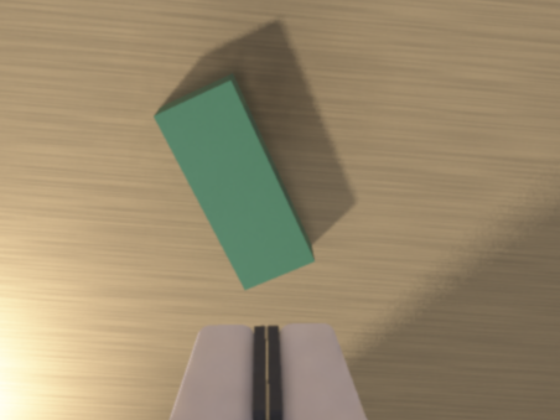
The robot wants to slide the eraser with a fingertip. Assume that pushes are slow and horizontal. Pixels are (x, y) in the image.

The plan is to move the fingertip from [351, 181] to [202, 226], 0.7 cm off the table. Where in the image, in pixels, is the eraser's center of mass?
[239, 186]

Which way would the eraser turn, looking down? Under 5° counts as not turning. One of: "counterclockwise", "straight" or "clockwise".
clockwise
